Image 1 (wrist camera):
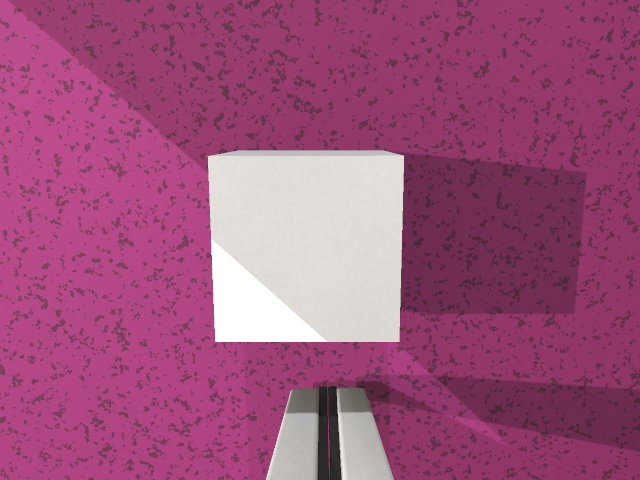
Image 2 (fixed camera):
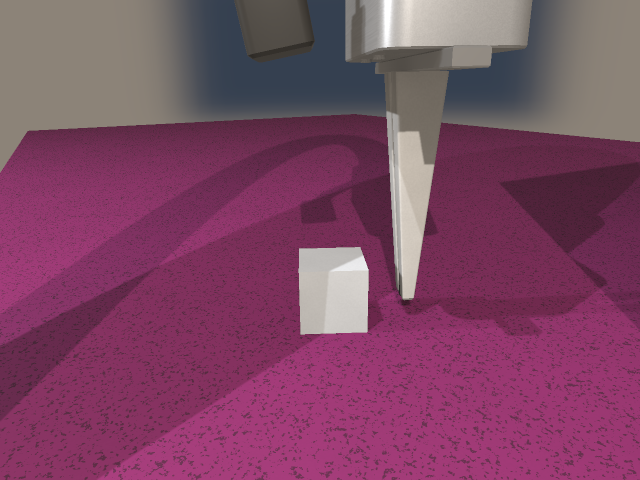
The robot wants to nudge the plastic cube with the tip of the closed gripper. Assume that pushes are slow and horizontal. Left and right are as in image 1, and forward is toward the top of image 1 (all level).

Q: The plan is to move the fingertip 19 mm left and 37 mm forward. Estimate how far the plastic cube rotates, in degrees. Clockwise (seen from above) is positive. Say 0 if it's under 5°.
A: 29
